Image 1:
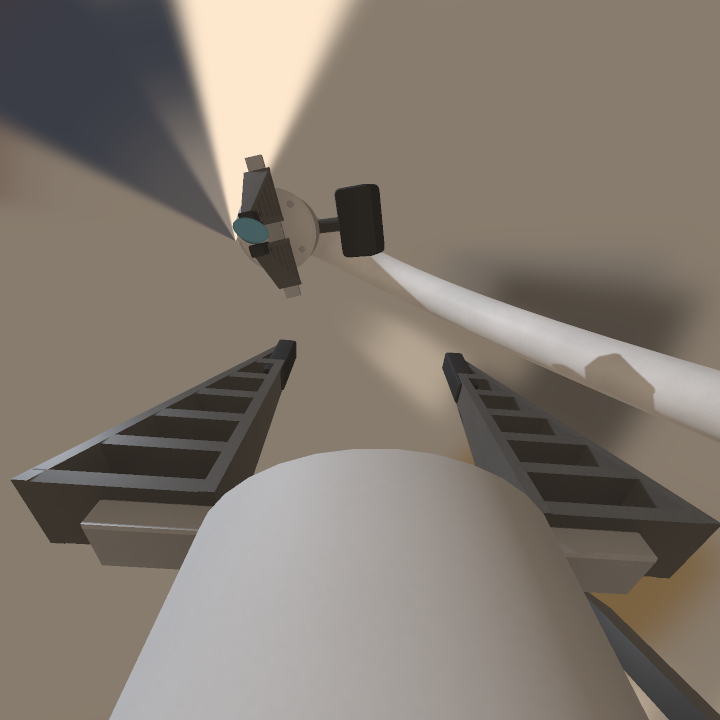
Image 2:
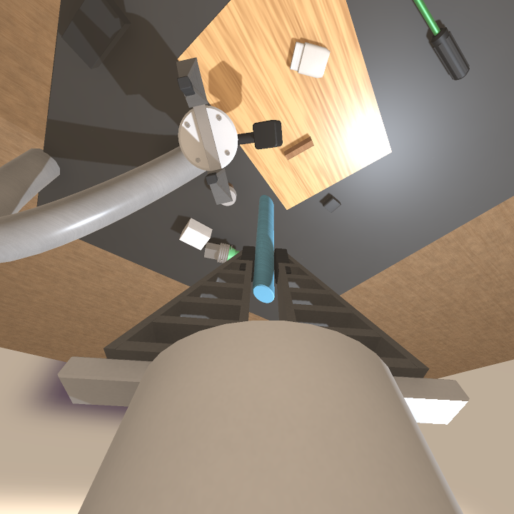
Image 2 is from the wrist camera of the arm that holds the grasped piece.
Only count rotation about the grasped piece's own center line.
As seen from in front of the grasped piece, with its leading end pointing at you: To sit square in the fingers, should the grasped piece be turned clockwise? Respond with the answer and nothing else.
No
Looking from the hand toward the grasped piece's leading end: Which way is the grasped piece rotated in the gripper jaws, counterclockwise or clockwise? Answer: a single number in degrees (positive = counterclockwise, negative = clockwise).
29
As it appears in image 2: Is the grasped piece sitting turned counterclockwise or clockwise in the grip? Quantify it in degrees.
29 degrees counterclockwise
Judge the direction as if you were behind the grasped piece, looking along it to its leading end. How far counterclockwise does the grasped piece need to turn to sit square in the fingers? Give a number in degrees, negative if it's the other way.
-29
